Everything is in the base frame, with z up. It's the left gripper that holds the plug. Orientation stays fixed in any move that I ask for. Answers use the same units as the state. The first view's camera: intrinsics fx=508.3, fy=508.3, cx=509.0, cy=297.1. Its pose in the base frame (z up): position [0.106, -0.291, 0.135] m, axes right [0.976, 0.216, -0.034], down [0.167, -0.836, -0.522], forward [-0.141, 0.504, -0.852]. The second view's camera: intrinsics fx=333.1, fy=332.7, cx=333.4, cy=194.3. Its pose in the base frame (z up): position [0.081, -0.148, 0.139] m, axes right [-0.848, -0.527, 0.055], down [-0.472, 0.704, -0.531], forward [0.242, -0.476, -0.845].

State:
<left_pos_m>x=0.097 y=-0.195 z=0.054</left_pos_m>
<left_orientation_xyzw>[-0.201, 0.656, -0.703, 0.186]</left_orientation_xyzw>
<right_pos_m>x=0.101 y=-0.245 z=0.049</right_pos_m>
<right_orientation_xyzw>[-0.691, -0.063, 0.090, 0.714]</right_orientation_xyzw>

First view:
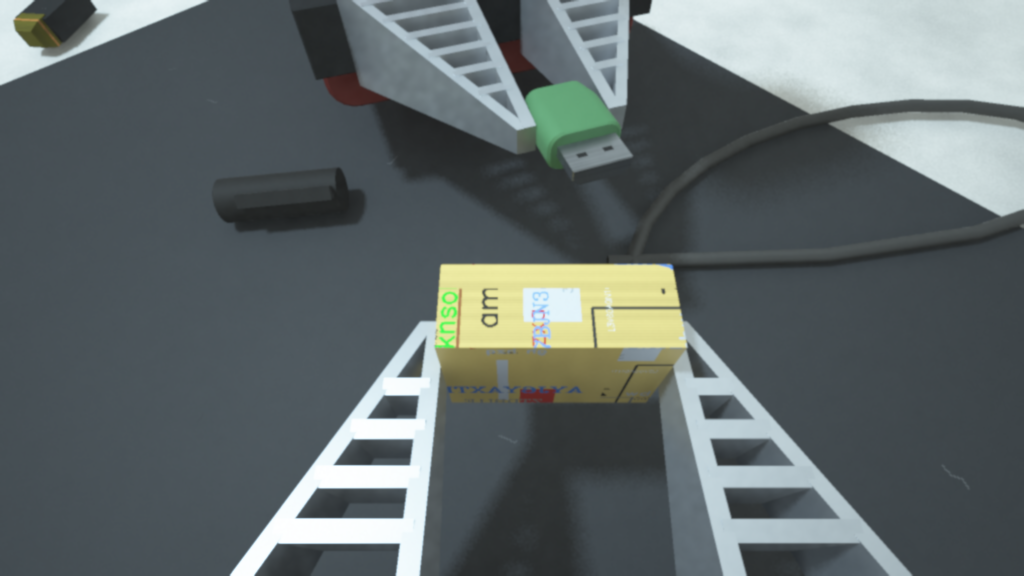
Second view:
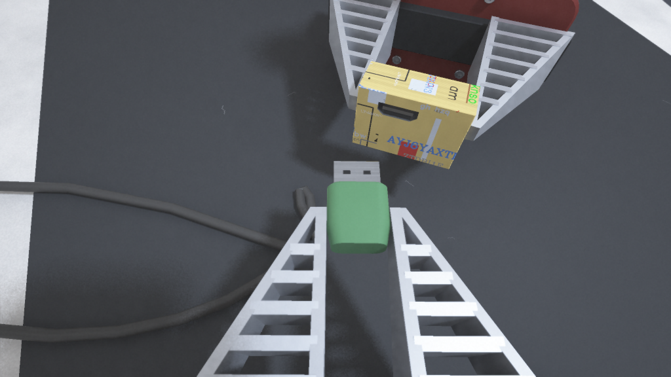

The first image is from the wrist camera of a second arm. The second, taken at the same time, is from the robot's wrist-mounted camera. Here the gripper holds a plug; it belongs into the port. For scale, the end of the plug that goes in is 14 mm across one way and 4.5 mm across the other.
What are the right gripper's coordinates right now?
x=0.101 y=-0.245 z=0.049
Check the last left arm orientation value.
[-0.201, 0.656, -0.703, 0.186]
